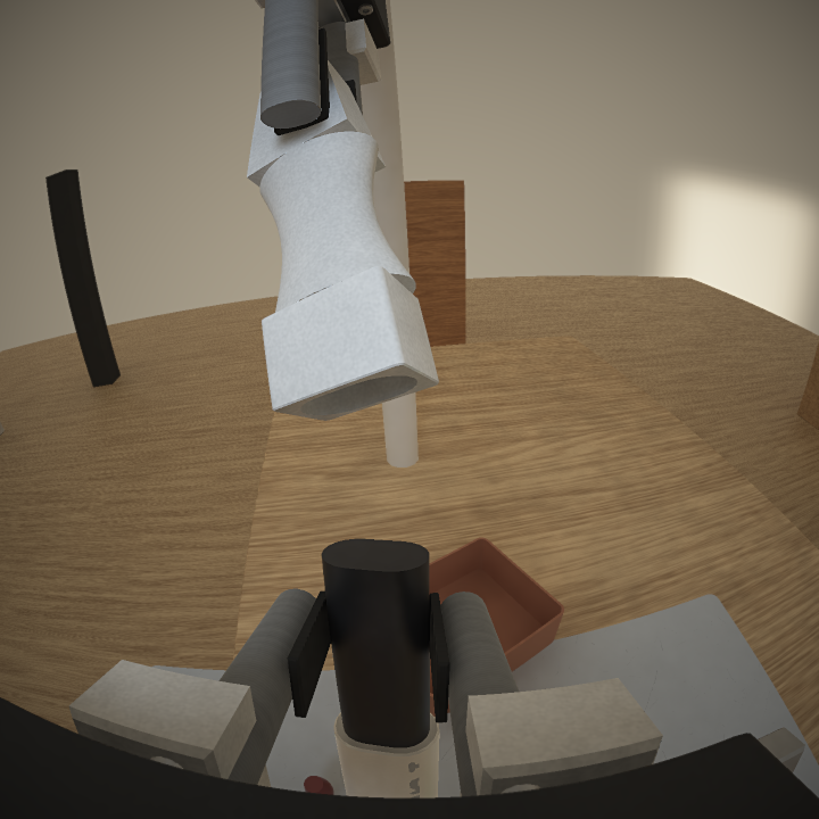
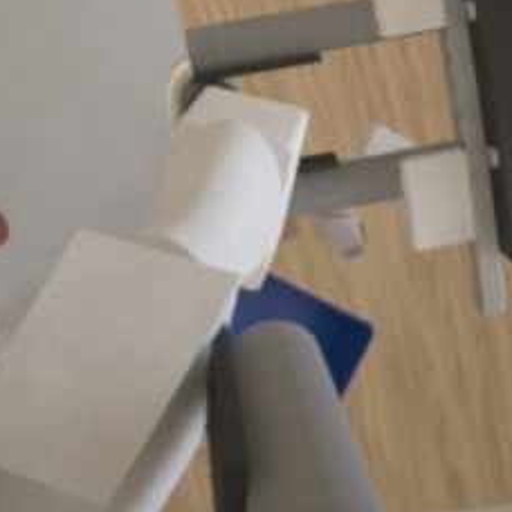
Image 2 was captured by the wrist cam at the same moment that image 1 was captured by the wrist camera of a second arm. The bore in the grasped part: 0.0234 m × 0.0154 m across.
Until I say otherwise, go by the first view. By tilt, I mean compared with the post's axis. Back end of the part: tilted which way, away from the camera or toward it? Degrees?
Away from the camera, 21°

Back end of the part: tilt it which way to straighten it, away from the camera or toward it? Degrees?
Toward the camera, 21°

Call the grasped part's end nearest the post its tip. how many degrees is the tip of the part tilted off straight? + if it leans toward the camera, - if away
+21°

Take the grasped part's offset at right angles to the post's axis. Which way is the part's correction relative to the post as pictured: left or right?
Right

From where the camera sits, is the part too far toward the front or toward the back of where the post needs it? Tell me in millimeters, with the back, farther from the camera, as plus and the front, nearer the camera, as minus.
-2 mm

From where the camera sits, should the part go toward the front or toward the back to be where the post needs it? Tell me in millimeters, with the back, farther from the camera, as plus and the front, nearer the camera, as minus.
+2 mm

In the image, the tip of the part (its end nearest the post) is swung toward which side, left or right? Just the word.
right

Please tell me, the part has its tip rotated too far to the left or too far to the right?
Too far to the right.
